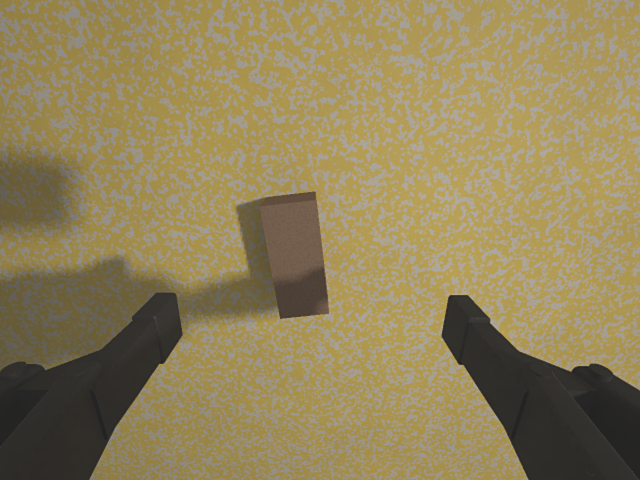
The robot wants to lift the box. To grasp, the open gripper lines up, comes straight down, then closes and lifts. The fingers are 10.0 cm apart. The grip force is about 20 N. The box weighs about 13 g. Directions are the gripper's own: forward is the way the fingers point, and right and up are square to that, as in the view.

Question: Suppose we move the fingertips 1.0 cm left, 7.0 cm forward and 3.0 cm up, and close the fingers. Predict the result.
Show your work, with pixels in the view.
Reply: Open fingertips: (206, 197) and (384, 199)
Their height above the table: 1.5 cm
Way in: clear.
The fingers overlap it by 1.1 cm from their tips.
Width at the pads: 3.0 cm
Once gripped, the pads press on it head-on.
Weight: about 13 g
Center of mass: (297, 255), 3.3 cm horizontally from the middle of where it's gripped
The pads can hold that.
Answer: It's held firmly, and lifts cleanly.
